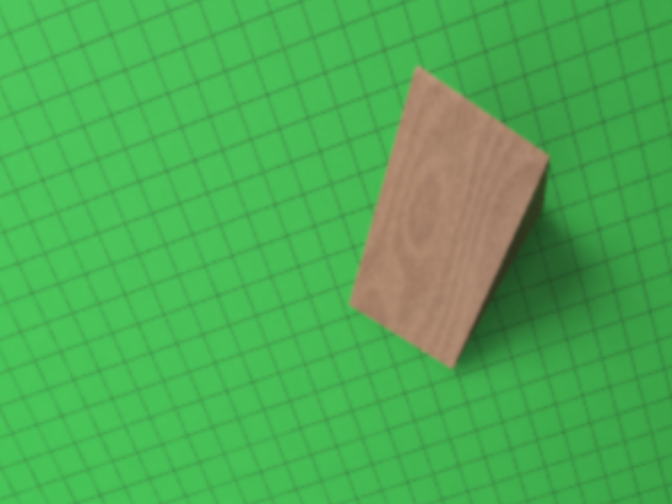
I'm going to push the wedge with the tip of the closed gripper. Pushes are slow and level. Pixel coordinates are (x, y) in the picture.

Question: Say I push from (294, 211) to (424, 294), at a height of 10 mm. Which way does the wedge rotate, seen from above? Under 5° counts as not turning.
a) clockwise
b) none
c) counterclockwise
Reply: c
